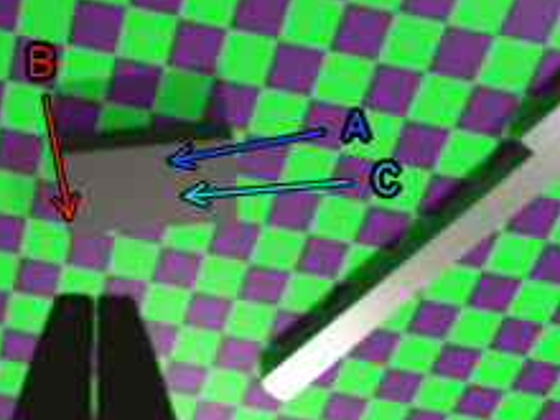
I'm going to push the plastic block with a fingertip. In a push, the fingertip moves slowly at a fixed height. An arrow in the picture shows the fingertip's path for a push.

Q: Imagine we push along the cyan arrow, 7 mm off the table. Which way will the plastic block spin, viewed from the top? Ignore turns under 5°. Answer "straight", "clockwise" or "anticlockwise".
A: clockwise
